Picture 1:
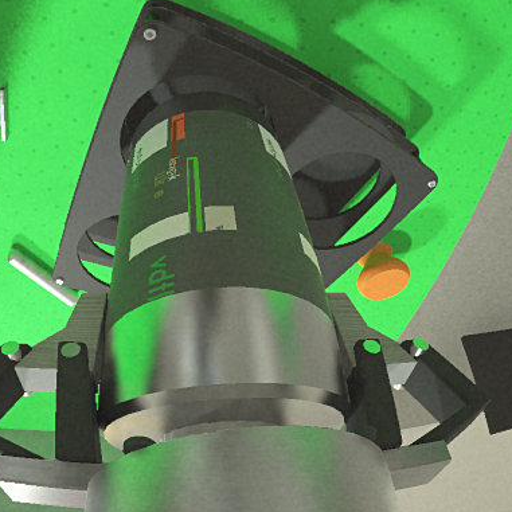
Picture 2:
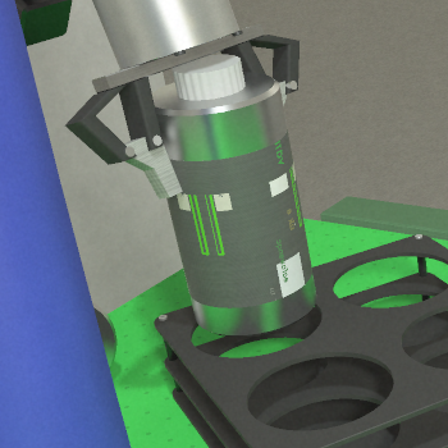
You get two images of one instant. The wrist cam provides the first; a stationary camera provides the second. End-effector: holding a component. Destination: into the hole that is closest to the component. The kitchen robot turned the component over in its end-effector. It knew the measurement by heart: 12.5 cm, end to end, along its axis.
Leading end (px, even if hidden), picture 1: (204, 155)
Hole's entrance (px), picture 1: (198, 146)
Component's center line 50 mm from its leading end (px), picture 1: (212, 244)
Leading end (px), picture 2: (257, 309)
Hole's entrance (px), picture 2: (256, 324)
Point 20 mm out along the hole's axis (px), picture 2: (249, 289)
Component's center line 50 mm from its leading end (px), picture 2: (238, 217)
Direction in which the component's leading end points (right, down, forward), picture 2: [0.09, 0.87, 0.49]
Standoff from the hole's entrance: 7.5 mm
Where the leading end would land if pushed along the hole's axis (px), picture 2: (259, 322)
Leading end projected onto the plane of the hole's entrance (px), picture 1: (203, 146)
